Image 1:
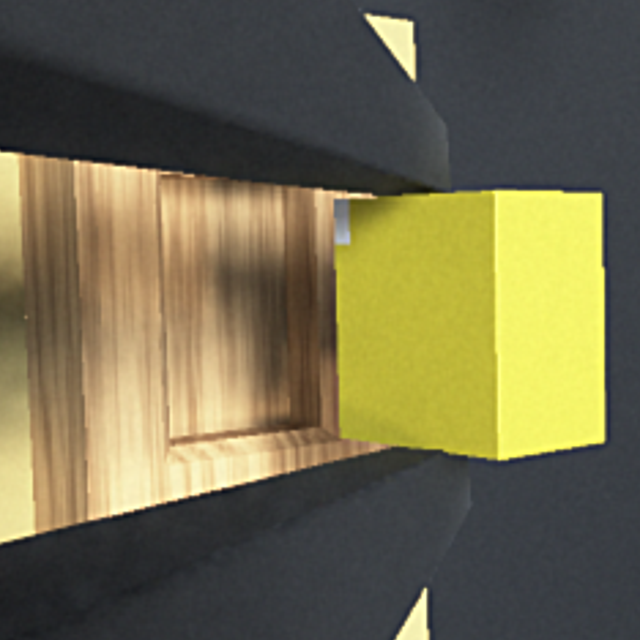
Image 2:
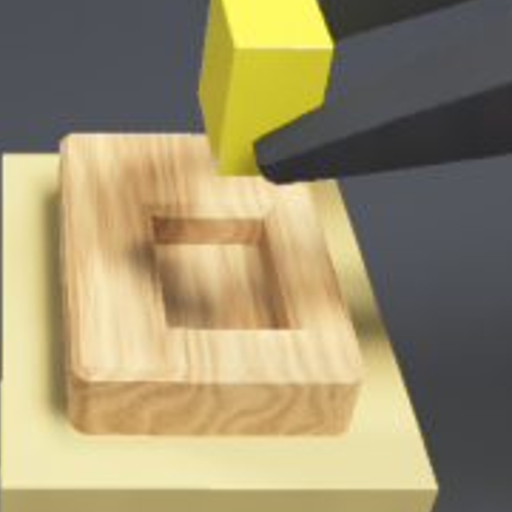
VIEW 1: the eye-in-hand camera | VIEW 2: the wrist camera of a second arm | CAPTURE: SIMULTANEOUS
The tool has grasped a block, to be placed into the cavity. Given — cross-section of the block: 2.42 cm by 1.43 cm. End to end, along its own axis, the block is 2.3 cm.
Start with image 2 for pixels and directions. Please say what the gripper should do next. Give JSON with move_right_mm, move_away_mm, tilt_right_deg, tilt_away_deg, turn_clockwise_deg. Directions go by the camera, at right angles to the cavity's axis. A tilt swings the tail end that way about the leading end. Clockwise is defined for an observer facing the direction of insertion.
{"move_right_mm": -1.7, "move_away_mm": -0.7, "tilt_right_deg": 0, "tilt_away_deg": 0, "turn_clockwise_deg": 0}
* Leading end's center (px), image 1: [391, 315]
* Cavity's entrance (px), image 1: [254, 307]
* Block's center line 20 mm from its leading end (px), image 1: [527, 321]
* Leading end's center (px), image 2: [249, 134]
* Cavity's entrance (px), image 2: [219, 262]
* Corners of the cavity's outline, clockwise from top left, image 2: [151, 208], [265, 210], [293, 322], [167, 321]
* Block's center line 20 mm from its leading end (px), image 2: [268, 25]
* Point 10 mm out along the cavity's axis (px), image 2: [226, 218]
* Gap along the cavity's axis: 27.2 mm
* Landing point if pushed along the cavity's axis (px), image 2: [228, 261]
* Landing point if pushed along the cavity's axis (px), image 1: [241, 310]

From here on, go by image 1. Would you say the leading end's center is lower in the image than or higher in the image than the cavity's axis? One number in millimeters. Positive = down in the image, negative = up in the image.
+0.4
